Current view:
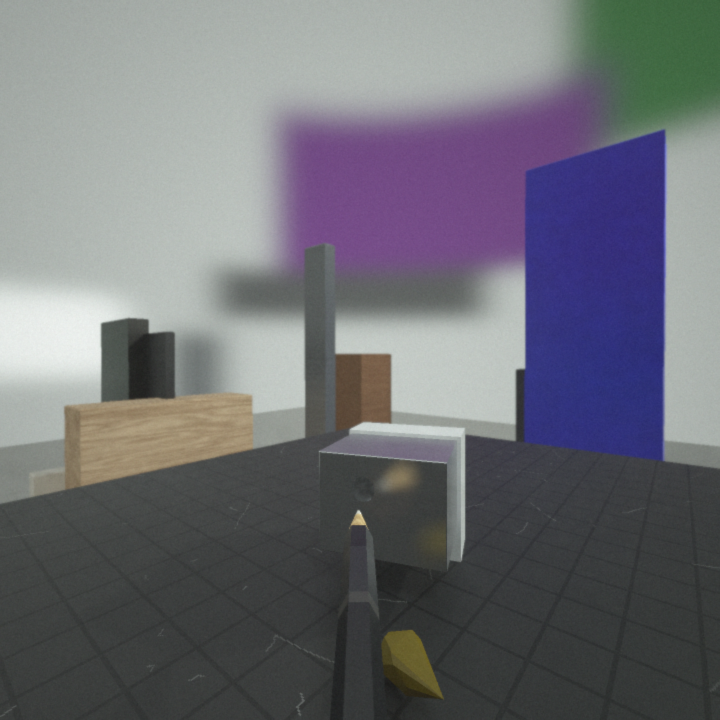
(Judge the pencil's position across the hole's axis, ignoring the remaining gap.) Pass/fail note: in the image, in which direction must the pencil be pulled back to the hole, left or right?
Left
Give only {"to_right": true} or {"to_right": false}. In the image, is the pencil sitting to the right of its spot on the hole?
{"to_right": true}
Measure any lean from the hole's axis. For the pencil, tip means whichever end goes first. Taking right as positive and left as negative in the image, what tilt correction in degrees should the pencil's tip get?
20°
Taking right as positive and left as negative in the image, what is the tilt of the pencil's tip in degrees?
-20°
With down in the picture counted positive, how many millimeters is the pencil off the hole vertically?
3.8 mm
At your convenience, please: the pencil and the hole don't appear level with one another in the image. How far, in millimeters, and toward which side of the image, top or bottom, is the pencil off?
Toward the bottom, 3.8 mm
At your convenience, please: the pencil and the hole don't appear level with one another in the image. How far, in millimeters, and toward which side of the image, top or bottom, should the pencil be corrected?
Toward the top, 3.8 mm
